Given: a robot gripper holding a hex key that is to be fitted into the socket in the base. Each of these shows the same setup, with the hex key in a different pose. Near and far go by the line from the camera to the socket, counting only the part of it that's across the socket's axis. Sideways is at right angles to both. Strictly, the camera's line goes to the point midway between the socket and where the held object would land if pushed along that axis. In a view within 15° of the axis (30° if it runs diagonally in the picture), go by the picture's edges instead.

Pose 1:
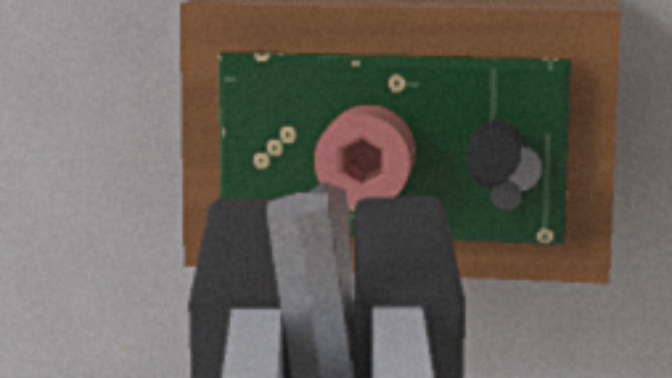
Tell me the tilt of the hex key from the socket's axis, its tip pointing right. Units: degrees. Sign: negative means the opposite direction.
-8.5
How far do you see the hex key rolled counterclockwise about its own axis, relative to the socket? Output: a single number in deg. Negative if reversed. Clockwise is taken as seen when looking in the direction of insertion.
7.2
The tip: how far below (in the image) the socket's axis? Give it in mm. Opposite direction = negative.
2
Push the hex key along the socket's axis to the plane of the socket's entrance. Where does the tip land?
[343, 179]
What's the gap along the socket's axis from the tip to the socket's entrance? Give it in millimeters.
Can't tell exactly from nearly end-on: probably 5 to 24 mm. A look from the side would settle it.

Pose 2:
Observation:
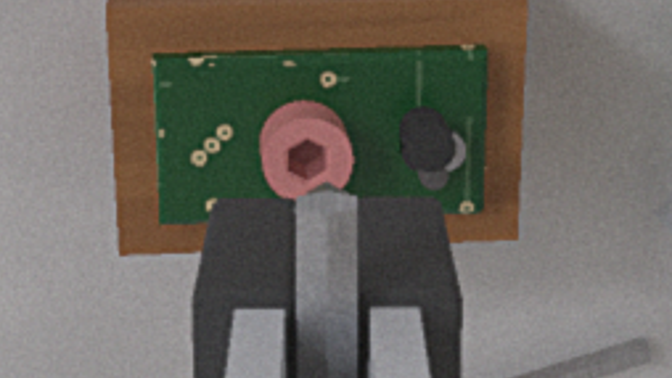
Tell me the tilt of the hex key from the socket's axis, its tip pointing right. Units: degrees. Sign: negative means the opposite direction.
4.6
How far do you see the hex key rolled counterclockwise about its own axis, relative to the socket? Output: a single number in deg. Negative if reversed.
0.0
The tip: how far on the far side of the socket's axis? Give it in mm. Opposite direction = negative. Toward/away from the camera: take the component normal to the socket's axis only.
-3
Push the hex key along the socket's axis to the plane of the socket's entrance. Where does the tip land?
[310, 138]
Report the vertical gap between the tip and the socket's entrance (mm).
23 mm

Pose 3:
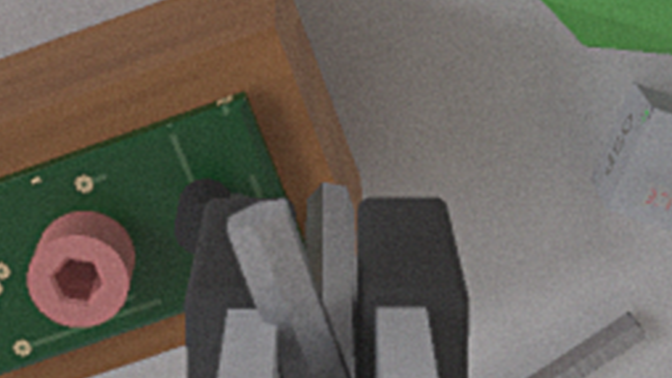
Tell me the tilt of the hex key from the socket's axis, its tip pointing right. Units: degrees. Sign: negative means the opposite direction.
1.3
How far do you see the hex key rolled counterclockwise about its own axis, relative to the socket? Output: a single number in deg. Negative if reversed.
-1.1
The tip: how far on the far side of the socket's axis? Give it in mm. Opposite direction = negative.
-14
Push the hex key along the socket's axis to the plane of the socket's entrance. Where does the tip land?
[330, 200]
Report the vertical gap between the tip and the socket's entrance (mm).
1 mm

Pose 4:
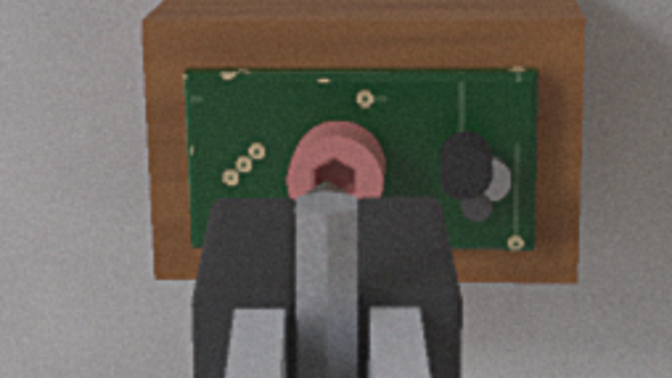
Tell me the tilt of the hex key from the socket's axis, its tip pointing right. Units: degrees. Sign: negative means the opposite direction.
-5.1
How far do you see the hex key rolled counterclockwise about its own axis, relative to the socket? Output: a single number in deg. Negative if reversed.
-0.8
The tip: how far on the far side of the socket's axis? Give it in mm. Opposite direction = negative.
-1
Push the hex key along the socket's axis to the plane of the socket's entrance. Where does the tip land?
[334, 172]
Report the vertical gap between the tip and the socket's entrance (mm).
12 mm

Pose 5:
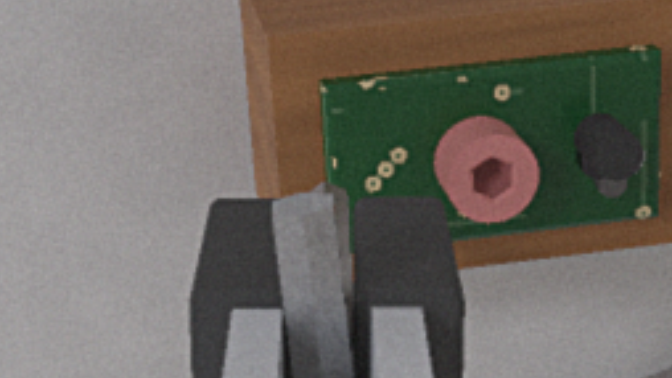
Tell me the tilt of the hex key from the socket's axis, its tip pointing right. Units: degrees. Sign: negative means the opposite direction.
6.7
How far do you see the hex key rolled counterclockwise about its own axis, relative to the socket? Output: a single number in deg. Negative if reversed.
2.6
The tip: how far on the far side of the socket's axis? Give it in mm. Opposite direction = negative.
-14
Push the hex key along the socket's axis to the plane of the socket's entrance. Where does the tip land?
[311, 165]
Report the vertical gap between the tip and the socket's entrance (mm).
12 mm

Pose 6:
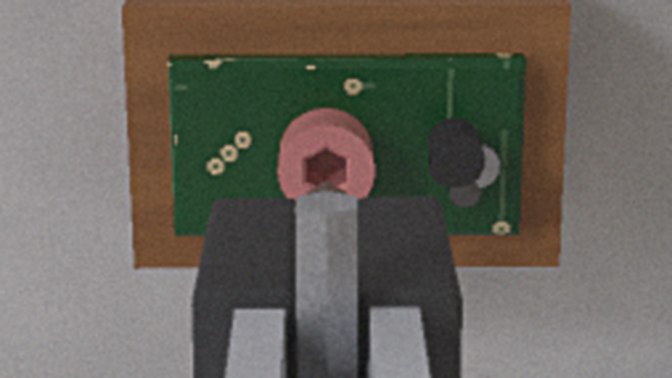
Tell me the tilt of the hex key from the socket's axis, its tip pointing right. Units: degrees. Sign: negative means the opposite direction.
0.0
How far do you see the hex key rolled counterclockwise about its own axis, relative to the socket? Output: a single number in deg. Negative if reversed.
0.0
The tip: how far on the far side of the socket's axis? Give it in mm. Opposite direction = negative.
0
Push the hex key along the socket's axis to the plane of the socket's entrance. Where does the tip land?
[326, 171]
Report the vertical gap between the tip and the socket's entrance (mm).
11 mm
